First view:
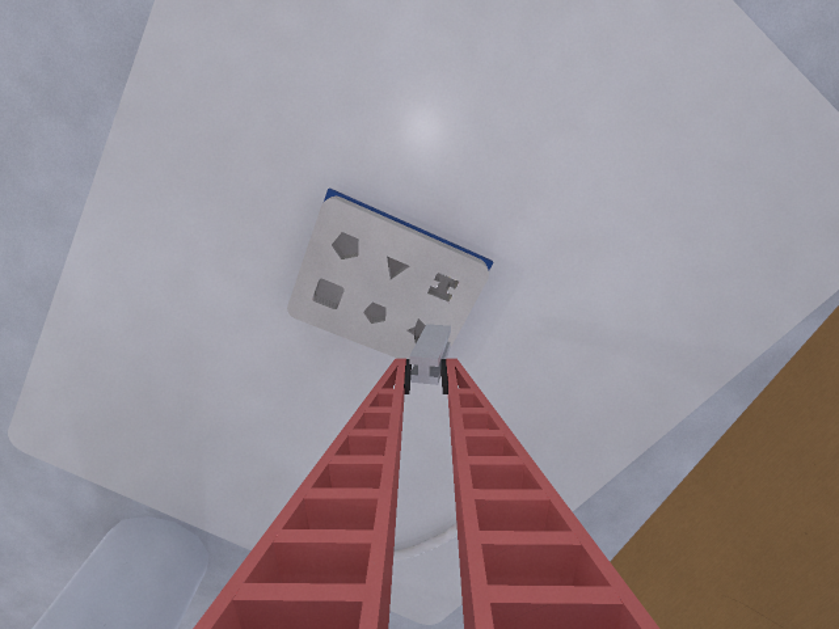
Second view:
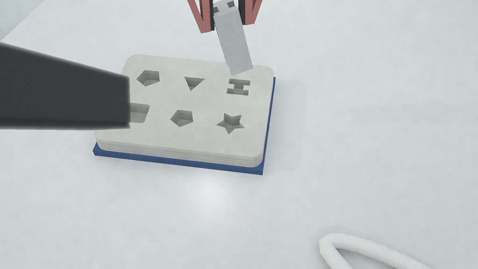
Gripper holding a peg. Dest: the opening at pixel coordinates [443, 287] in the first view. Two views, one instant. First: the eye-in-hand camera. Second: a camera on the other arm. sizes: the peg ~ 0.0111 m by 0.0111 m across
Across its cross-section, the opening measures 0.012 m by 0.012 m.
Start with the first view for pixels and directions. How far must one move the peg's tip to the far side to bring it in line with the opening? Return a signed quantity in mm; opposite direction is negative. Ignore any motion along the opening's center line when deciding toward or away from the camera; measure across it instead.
-12.8

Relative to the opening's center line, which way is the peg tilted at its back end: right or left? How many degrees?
left, 11 deg

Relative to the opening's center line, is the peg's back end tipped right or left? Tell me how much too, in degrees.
left, 11 deg
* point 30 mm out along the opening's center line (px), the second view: [238, 43]
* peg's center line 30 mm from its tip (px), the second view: [225, 14]
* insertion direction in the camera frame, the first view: [0.01, -0.41, 0.91]
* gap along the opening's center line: 27.5 mm
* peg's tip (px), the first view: [438, 336]
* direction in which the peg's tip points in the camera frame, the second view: [0.21, 0.63, 0.75]
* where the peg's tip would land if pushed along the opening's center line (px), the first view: [436, 311]
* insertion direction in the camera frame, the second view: [0.01, 0.63, 0.77]
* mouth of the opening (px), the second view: [238, 86]

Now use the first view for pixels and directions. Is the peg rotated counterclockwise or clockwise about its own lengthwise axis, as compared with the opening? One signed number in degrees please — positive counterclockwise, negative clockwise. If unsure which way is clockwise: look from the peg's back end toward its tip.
24
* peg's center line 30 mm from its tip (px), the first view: [425, 366]
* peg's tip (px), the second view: [239, 65]

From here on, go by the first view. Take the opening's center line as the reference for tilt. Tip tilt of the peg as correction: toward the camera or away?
As correction, the tip should be tilted 5° toward the camera.

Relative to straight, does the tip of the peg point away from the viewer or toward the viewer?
away
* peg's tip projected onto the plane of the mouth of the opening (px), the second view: [239, 104]

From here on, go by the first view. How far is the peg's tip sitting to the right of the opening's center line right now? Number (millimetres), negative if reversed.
-4.2

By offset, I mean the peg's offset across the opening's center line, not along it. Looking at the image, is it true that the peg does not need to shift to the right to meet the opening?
No
